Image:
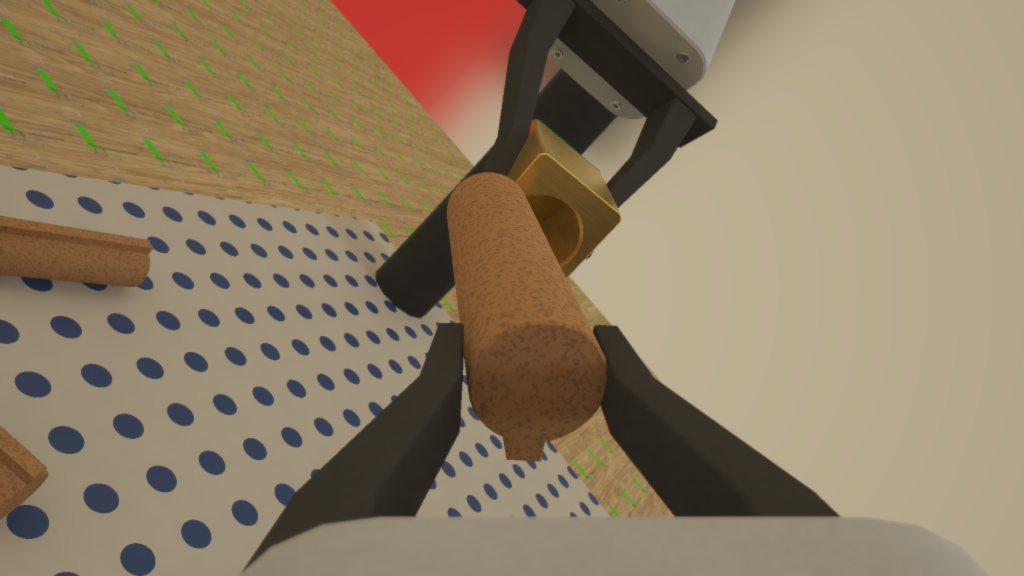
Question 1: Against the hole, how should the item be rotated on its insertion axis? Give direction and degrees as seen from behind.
Clockwise 31°
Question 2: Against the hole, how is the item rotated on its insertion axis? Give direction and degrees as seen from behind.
Anticlockwise 31°
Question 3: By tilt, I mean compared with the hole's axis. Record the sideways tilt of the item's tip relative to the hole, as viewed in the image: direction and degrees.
Left, 5°
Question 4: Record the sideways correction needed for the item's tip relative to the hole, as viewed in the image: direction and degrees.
Right, 5°
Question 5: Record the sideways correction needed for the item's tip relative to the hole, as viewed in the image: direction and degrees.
Right, 5°
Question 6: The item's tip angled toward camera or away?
away
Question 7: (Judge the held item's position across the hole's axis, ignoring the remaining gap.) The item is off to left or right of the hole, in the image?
Left
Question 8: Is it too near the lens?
Yes
